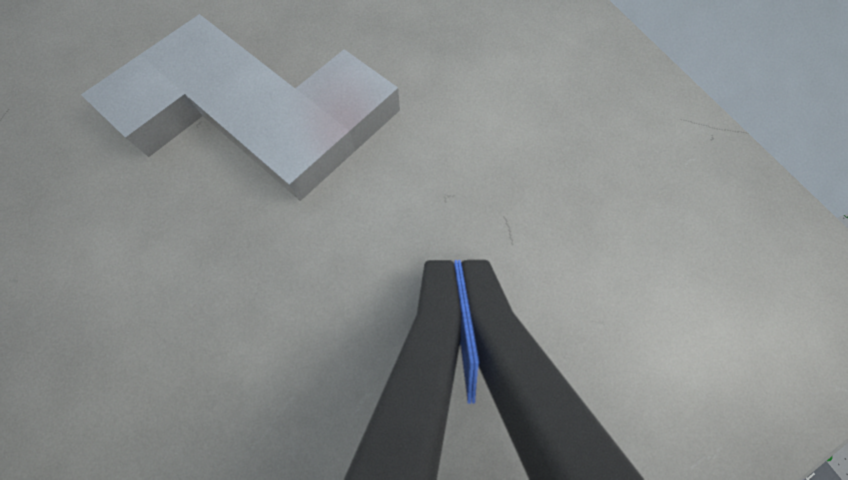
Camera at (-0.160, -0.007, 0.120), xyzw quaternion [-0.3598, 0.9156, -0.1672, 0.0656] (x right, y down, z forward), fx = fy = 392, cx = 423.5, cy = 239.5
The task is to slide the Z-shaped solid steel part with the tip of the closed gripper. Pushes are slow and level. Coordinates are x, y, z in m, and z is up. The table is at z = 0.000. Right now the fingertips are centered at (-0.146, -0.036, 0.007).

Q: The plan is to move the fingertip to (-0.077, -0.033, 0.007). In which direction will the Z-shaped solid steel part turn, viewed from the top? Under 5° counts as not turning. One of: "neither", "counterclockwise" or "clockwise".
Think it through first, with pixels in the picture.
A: The push goes from (456, 277) to (296, 147).
In the picture, it goes mostly left.
The center of mass is at (247, 102).
The push's line passes through the center of mass.
Pushing left, through the center of mass, slides it with almost no turn.
Answer: neither
